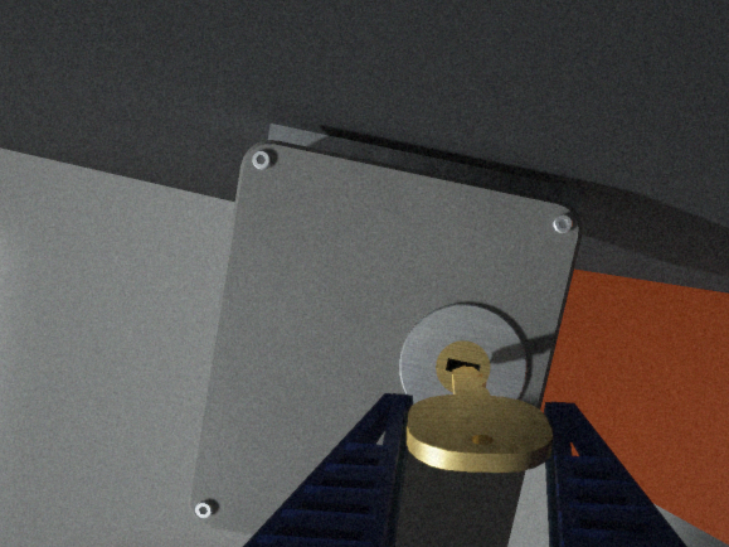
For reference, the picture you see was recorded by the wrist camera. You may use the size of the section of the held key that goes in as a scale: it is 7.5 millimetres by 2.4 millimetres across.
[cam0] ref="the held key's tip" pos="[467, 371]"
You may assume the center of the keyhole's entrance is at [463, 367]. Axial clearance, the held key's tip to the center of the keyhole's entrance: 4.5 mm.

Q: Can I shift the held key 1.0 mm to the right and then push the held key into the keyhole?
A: No. That move goes the wrong way. Tilt the held key's tail end 2° to the left and 10° toward the top of the picture, pivoting on its tip. Twist it 10° clockwise, as seen from its tail end. Move the held key 1.0 mm to the left. Then push it straight in.
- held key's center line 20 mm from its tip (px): [473, 403]
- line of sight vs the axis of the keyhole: 9°
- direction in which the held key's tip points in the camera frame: [-0.01, -0.30, 0.95]
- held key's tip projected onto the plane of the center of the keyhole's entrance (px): [467, 368]
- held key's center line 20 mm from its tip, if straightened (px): [469, 387]
